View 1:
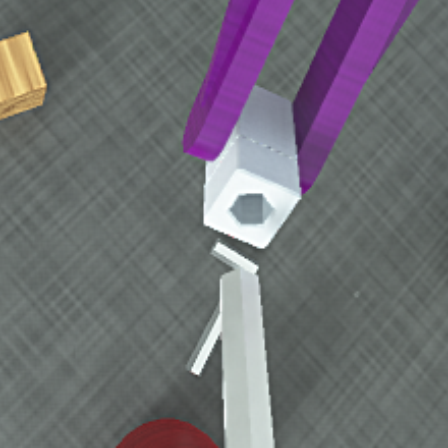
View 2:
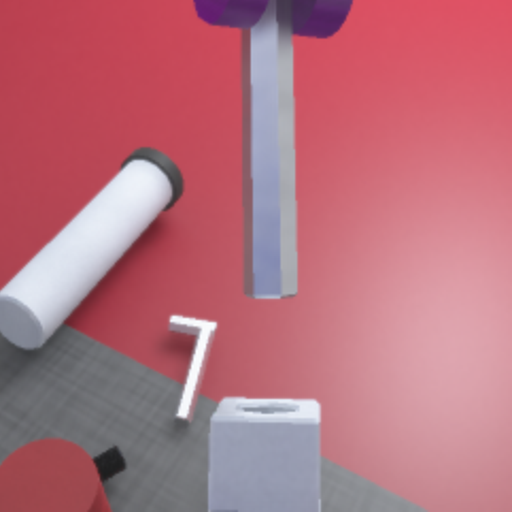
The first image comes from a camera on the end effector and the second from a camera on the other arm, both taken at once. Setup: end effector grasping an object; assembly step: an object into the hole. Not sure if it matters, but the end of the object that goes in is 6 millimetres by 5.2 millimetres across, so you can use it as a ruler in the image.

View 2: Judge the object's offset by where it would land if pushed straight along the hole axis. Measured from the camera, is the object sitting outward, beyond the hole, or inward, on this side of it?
Outward

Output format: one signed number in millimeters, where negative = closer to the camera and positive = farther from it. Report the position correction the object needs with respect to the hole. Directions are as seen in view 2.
-4.0

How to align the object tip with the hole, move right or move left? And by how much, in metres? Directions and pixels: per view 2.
left, 0.0002 m

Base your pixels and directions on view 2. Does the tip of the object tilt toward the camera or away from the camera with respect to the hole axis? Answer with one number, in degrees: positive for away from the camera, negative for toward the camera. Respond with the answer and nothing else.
+3

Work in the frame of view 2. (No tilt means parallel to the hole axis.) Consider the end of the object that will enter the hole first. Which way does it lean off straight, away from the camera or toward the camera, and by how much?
Away from the camera, 3°

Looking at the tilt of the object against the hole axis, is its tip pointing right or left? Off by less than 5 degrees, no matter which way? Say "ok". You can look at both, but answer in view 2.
ok

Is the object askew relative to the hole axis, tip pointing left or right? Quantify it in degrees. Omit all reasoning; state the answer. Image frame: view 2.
right, 2 degrees
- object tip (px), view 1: [238, 282]
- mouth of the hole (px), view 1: [251, 211]
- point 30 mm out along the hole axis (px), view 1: [254, 383]
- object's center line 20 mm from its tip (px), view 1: [246, 404]
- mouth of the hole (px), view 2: [267, 407]
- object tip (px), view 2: [270, 296]
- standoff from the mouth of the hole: 0.0106 m
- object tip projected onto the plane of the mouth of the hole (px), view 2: [269, 401]
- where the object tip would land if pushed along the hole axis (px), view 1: [238, 229]

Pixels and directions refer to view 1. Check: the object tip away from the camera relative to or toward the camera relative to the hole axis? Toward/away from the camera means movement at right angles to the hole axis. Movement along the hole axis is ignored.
away

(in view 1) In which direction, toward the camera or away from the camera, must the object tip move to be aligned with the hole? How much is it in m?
toward, 0.0035 m
